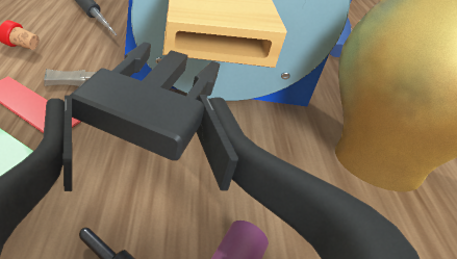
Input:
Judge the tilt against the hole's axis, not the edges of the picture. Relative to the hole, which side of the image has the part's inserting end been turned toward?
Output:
Right

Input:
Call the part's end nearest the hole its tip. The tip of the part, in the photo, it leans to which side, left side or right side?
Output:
right

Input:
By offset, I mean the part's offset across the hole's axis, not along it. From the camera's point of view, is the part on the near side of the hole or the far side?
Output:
The far side.

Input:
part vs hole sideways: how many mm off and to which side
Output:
15 mm, left

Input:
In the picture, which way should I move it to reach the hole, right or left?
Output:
right
